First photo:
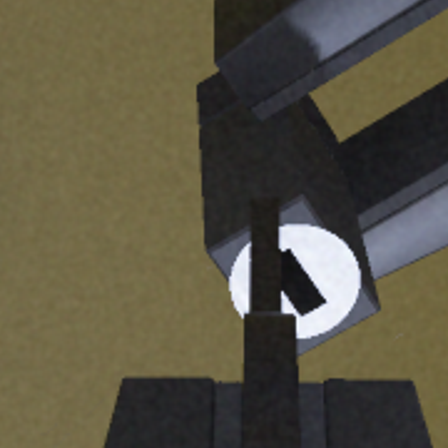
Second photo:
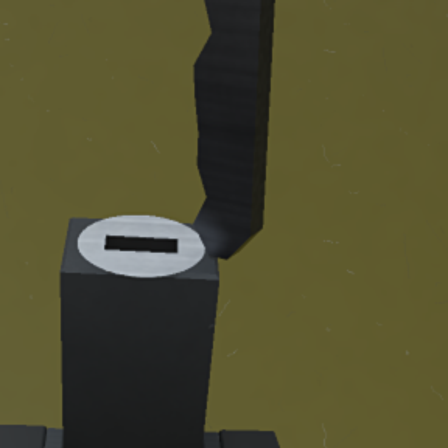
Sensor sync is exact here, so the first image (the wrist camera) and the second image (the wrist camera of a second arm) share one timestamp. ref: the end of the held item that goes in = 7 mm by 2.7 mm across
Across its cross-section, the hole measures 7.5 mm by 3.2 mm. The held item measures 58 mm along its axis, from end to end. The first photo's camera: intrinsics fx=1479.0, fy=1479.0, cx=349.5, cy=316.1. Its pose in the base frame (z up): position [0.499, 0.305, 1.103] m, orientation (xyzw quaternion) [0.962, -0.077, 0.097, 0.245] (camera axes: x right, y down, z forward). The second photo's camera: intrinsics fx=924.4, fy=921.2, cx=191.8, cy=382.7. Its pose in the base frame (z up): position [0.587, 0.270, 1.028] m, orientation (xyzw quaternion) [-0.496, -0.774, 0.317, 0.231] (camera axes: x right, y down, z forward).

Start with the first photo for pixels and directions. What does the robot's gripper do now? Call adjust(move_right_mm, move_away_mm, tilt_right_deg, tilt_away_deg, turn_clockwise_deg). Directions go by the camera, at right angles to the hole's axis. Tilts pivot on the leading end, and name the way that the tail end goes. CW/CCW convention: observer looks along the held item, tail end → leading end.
adjust(2.0, 8.3, 4, -5, -33)
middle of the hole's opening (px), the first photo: (295,282)
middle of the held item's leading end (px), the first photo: (263,213)
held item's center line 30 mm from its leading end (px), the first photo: (265,408)
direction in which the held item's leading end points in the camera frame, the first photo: [-0.05, -0.58, 0.81]
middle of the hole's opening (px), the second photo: (141,244)
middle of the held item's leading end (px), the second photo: (224,253)
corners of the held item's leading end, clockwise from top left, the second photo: (208,255), (222,246), (240,251), (227,260)
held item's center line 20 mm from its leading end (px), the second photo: (230,48)
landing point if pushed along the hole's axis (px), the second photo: (224,256)
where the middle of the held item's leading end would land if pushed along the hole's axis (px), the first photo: (263,211)
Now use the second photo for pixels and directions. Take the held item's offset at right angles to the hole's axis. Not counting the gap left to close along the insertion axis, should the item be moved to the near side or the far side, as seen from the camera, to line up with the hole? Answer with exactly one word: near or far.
far
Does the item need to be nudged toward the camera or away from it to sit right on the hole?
Away from it
